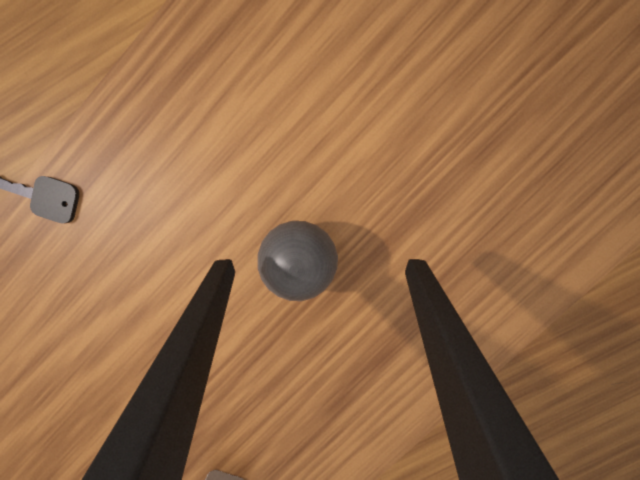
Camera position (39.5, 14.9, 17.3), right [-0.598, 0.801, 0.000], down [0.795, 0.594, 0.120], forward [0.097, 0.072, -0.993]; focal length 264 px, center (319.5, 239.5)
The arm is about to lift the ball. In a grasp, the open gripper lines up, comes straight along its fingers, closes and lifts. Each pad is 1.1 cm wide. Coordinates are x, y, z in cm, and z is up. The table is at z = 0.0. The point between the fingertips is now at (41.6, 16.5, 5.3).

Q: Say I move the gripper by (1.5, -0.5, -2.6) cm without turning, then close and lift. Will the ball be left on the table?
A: No.

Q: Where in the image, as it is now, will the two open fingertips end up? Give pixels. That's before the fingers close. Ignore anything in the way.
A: (227, 271) and (368, 271)
